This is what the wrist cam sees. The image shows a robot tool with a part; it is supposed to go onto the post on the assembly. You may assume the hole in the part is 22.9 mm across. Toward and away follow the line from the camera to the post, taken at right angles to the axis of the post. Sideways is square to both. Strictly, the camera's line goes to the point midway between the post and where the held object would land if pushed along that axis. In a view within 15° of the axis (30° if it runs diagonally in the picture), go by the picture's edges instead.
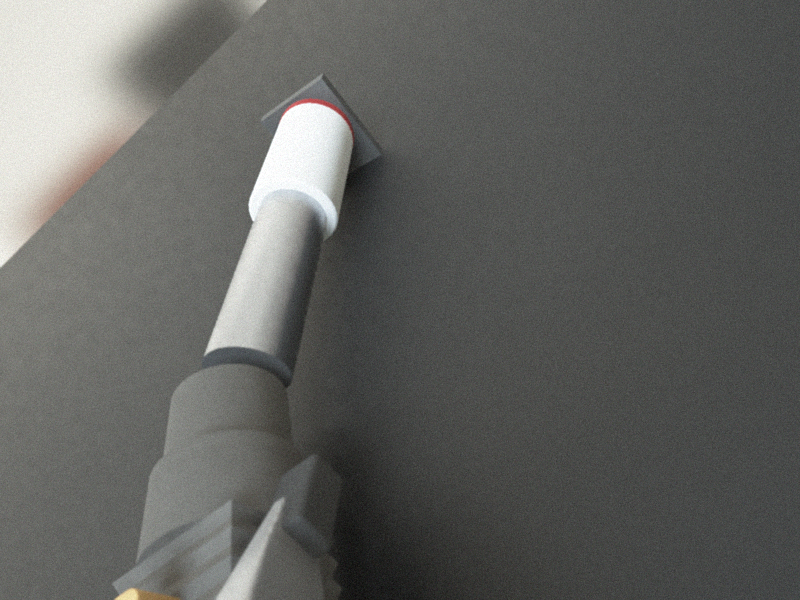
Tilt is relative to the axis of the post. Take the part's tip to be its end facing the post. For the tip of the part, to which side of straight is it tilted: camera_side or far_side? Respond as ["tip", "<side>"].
["tip", "far_side"]

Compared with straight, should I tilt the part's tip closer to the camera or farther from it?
Closer to the camera.

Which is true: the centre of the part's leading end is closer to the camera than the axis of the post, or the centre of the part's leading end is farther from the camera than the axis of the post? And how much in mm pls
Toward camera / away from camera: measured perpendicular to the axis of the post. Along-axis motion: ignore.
farther, 2.8 mm

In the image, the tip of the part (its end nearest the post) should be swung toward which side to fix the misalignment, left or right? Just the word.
right
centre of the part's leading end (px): (231, 403)
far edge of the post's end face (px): (241, 392)
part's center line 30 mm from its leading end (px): (230, 516)
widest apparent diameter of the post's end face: 92 px
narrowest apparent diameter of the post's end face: 45 px
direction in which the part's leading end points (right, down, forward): [-0.25, -0.59, 0.77]
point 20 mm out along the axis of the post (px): (226, 447)
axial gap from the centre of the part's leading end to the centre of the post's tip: 7.9 mm
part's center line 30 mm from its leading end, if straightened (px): (192, 532)
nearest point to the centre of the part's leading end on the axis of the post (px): (239, 400)
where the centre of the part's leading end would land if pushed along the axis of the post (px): (239, 376)
